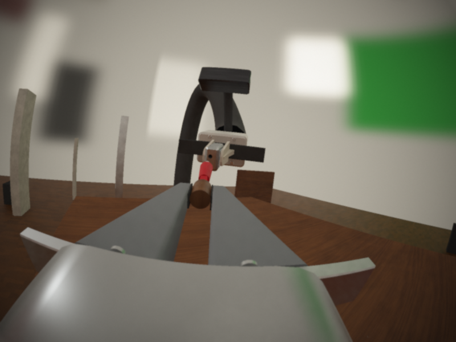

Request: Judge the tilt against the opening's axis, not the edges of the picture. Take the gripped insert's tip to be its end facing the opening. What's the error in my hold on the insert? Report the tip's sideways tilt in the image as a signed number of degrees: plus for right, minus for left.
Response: -9.5°

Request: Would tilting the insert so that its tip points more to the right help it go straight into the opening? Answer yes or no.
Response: yes

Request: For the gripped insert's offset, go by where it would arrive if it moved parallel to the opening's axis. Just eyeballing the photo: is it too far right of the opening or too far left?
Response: It's too far right.

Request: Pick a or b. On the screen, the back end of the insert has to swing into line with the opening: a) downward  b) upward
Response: b

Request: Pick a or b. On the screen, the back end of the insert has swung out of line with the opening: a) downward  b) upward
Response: a

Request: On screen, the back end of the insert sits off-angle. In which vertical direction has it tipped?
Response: Down
